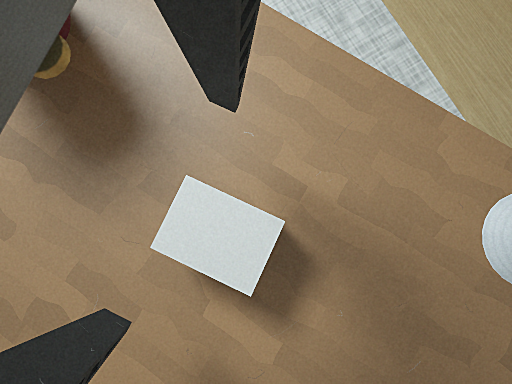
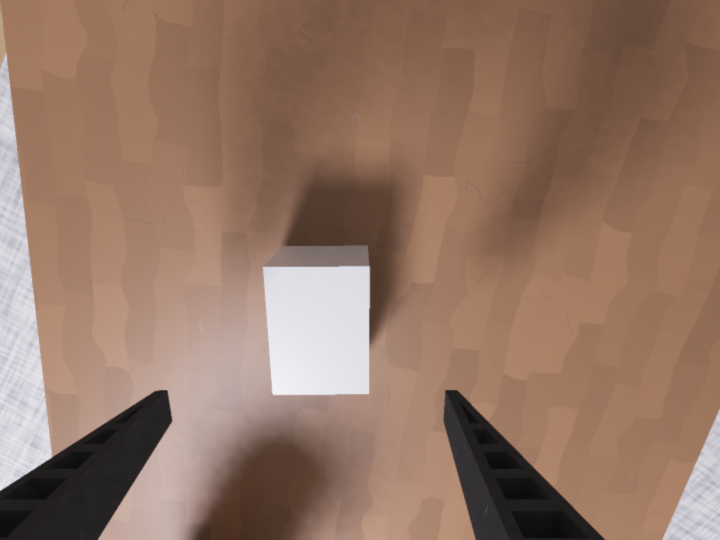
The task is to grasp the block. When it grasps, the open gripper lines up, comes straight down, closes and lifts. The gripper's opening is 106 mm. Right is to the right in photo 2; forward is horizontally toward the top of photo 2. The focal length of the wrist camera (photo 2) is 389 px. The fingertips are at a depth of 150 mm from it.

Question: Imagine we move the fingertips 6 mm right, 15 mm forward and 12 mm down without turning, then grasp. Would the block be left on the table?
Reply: Yes

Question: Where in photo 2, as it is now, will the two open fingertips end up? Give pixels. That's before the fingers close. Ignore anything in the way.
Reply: [193, 356] and [455, 356]

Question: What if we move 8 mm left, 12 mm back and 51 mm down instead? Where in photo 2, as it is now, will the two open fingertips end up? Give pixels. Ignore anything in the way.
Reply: [205, 365] and [408, 365]

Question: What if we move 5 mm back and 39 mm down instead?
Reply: [209, 367] and [427, 366]
